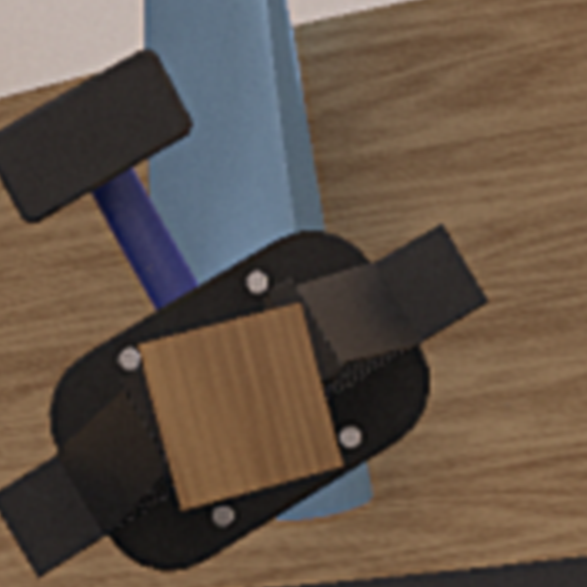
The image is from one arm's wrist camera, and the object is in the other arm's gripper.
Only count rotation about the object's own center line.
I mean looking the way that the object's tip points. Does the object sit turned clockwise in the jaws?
No

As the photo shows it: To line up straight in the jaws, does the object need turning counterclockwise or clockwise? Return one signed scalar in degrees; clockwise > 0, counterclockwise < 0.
-16

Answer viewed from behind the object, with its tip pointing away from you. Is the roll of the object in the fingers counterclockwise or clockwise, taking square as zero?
Counterclockwise
